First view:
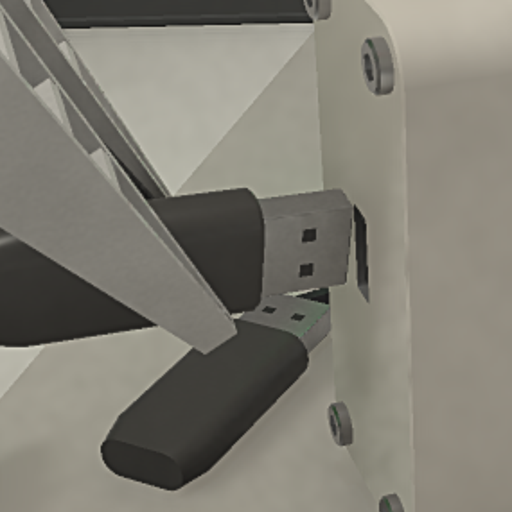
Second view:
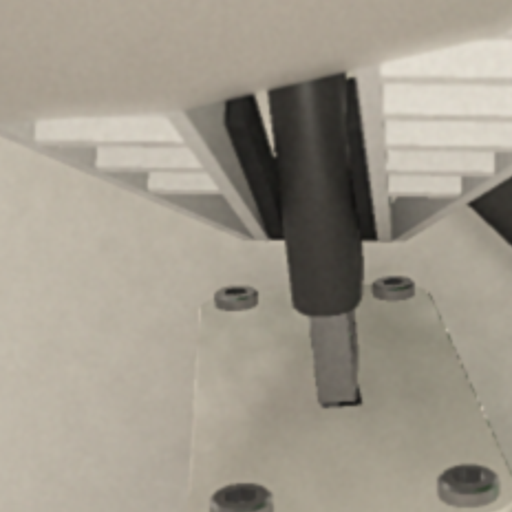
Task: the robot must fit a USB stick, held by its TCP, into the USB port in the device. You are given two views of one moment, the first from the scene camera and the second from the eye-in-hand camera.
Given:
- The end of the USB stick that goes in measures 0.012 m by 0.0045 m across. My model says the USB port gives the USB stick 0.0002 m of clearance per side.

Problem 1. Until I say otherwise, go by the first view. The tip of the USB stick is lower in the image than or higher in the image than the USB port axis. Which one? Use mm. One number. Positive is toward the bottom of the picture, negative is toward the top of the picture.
-2.6
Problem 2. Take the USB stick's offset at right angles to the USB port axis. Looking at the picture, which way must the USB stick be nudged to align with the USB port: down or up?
Down
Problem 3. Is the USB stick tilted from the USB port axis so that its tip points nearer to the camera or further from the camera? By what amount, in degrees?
5.4° further
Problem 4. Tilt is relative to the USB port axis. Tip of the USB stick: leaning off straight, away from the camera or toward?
Away
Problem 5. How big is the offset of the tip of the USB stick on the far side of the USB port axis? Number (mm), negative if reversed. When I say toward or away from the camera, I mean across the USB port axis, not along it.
-1.5
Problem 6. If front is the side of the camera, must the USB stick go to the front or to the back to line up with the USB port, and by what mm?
To the back, 1.5 mm.
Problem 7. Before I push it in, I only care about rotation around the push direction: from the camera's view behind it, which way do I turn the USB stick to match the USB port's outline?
Counterclockwise
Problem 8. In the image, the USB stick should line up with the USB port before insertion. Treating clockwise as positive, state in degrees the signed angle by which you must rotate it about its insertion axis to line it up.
-7.5°
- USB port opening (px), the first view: (361, 254)
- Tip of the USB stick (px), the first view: (344, 236)
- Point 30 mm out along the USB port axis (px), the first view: (128, 298)
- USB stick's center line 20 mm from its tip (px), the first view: (190, 258)
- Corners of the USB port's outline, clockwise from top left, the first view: (353, 202), (365, 219), (369, 305), (357, 286)
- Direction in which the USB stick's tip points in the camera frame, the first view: [0.90, -0.18, 0.40]
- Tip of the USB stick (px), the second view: (339, 379)
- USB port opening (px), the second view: (338, 386)
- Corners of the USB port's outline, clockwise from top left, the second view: (314, 369), (353, 366), (363, 405), (321, 408)
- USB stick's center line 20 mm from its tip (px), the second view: (323, 225)
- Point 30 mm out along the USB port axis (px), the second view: (328, 149)
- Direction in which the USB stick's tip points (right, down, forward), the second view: [0.06, 0.92, 0.38]
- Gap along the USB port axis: 2.2 mm
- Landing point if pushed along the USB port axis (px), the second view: (340, 396)
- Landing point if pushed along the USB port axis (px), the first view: (360, 233)
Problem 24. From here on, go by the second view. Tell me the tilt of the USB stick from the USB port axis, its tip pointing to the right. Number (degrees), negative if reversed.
3.3
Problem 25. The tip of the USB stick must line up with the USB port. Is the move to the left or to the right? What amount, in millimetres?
0.2 mm left
